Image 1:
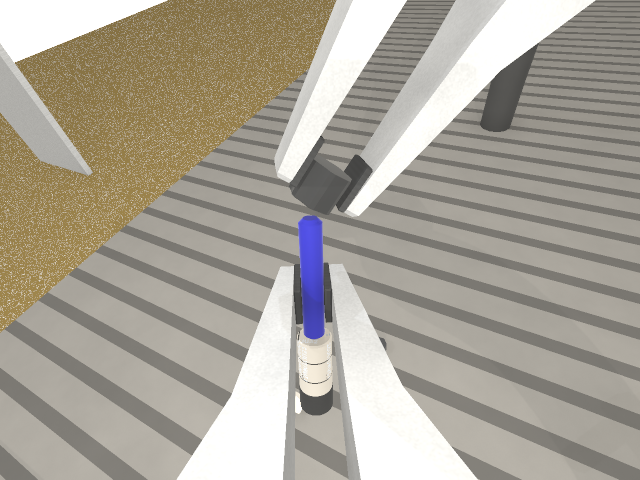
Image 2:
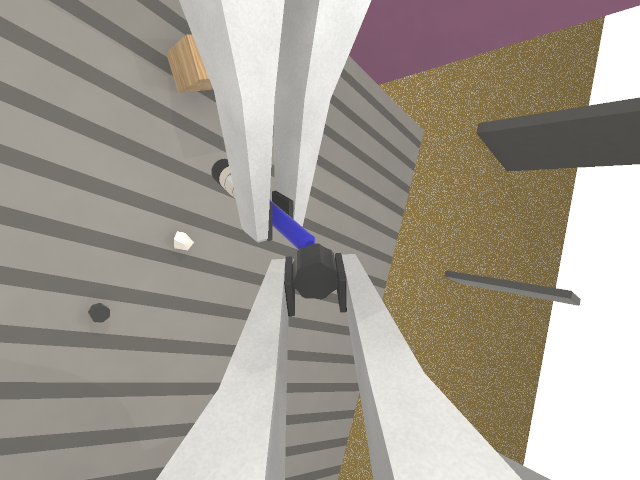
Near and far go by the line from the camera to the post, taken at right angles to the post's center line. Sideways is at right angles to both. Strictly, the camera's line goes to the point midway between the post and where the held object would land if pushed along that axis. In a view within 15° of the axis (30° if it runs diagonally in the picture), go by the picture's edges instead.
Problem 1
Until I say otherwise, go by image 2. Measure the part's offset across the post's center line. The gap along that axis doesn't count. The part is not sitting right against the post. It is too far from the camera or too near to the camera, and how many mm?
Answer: Too far from the camera, by 3.2 mm.
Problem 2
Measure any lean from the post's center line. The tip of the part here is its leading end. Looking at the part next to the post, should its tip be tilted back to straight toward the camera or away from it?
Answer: Its tip should be tilted back toward the camera.
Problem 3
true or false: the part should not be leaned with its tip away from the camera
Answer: true
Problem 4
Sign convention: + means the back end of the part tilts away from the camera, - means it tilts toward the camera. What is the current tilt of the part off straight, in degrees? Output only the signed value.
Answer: -26
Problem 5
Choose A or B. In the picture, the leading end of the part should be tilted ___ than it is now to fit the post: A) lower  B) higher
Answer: A
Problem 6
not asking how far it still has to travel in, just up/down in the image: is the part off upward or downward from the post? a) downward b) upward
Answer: a
